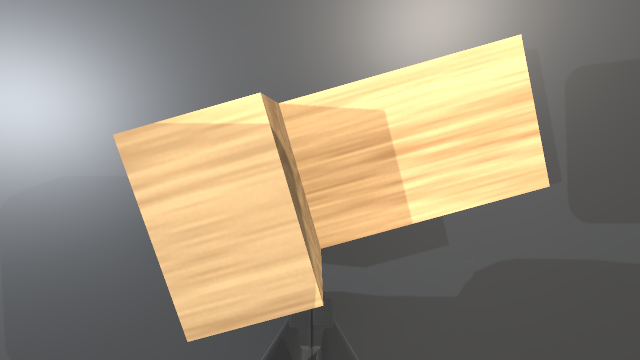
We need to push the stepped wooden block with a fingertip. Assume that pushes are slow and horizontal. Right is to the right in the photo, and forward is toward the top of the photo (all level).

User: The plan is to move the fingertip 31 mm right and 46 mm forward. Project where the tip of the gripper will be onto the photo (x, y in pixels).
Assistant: (419, 169)

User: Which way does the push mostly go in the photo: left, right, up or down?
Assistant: up

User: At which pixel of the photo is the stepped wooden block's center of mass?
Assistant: (323, 172)

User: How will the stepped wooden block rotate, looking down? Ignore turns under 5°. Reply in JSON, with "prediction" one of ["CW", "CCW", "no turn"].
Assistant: {"prediction": "CCW"}
